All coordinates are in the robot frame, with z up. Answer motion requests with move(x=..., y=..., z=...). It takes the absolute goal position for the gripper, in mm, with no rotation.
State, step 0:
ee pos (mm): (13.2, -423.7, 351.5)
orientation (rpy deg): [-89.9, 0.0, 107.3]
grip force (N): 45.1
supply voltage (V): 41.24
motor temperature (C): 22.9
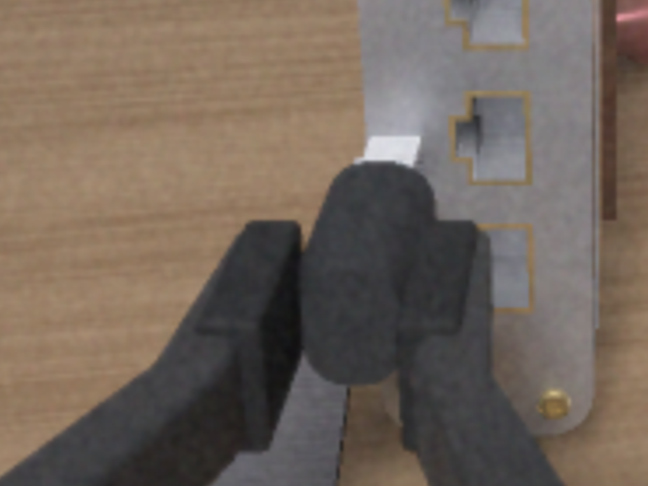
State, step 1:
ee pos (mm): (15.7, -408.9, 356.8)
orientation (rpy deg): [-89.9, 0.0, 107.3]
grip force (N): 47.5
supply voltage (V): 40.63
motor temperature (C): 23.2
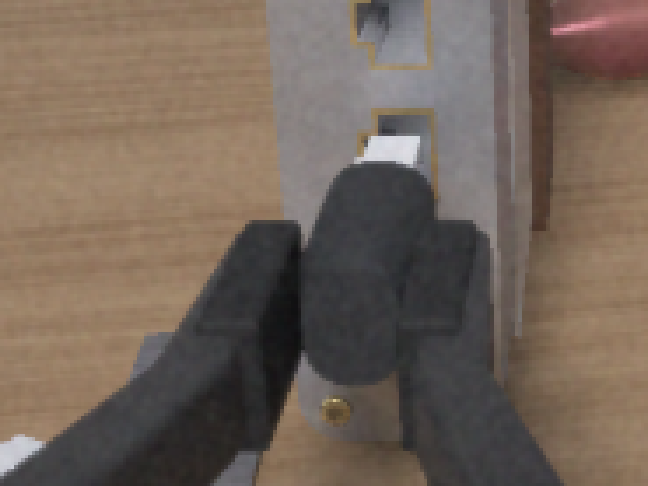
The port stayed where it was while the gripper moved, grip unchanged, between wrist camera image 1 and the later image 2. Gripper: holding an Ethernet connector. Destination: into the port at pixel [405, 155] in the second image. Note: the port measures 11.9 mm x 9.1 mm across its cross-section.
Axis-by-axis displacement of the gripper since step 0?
(2.5, 14.8, 5.3)
